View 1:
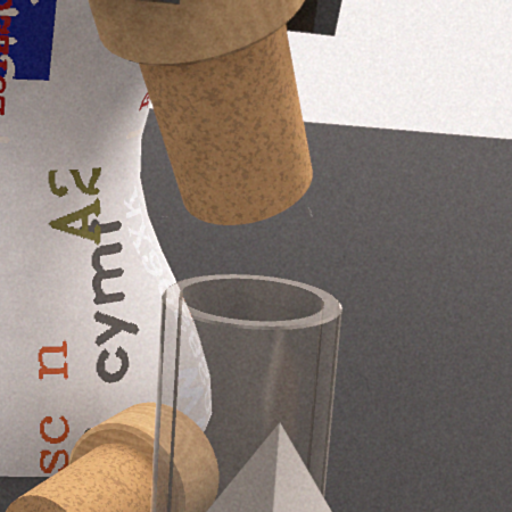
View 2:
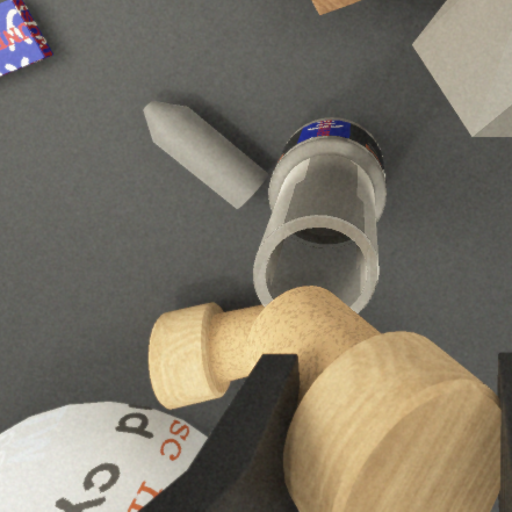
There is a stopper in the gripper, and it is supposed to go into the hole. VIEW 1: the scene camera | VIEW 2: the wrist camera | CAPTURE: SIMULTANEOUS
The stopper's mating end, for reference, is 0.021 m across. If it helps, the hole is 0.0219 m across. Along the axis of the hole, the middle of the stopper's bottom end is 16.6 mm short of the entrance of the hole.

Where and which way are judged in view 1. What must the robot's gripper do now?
Swing the stopper's back end 14.7° right and 24.0° to the far side, pivoting on its tip. Move the stopper 2 mm right and 5 mm to the near side. Then slide it straight in.
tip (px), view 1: [246, 184]
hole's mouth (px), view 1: [251, 298]
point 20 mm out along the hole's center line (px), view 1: [260, 168]
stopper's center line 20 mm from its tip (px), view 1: [218, 70]
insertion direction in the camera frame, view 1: [-0.04, 0.95, 0.30]
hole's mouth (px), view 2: [316, 274]
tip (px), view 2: [297, 335]
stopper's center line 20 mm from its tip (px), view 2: [344, 389]
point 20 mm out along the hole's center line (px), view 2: [309, 324]
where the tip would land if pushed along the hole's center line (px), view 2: [305, 292]
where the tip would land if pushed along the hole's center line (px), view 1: [239, 289]
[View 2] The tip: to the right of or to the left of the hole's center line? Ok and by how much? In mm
2 mm left
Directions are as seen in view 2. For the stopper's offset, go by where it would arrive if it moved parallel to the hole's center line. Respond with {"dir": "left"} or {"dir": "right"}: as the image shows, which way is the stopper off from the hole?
{"dir": "left"}
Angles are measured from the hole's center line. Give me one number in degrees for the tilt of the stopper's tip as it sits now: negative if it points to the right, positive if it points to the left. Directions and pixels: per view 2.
+27.1°
